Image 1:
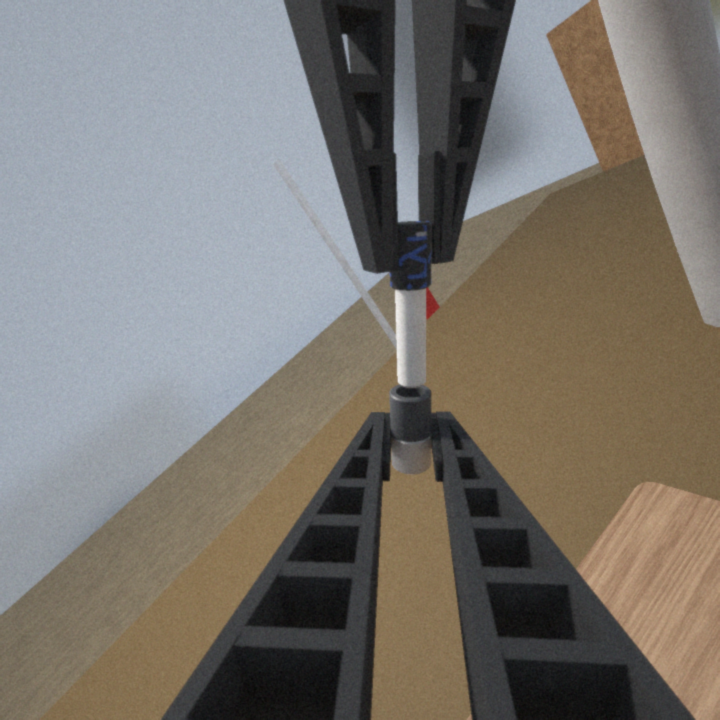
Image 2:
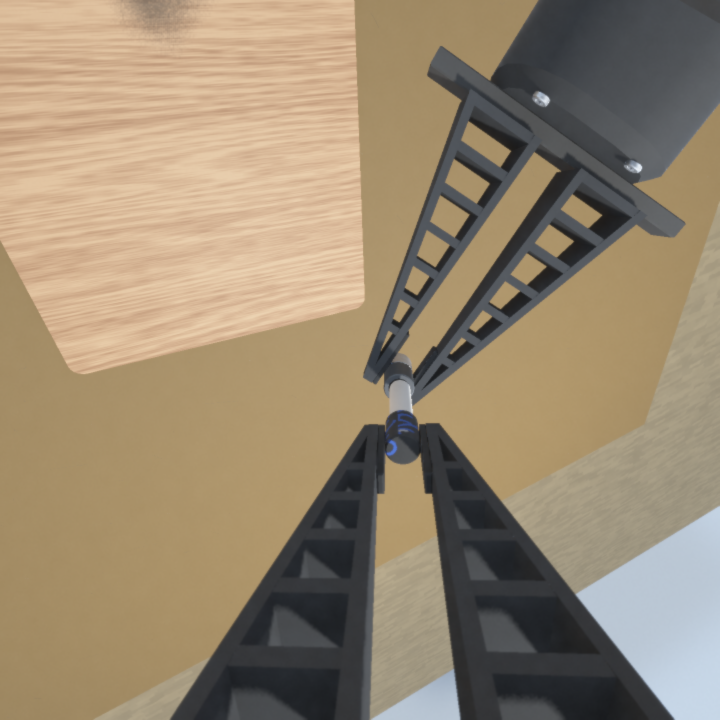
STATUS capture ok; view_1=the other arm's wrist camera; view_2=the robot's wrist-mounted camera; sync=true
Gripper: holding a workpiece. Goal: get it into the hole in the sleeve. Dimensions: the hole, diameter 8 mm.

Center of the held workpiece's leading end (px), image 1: [411, 383]
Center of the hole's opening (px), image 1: [410, 391]
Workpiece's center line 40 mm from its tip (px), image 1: [409, 230]
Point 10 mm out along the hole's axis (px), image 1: [409, 357]
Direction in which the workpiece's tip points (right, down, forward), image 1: [0.06, 0.93, 0.37]
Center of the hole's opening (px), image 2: [398, 388]
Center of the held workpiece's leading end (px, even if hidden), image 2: [399, 388]
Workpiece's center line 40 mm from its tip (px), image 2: [402, 446]
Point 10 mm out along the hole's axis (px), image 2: [399, 400]
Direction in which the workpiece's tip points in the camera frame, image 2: [0.06, -0.36, 0.93]
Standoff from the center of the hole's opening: 2.9 mm
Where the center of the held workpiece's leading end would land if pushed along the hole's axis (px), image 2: [399, 385]
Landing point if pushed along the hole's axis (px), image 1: [412, 393]

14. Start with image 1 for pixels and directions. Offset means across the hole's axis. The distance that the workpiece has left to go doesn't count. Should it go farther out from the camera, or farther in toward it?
Farther out from the camera, 1.2 mm.

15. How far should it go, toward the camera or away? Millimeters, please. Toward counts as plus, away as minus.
-1.2 mm

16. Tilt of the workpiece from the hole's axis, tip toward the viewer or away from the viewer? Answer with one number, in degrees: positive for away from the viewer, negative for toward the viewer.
0.0

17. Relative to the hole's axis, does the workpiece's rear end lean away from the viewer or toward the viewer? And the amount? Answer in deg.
0.0 degrees
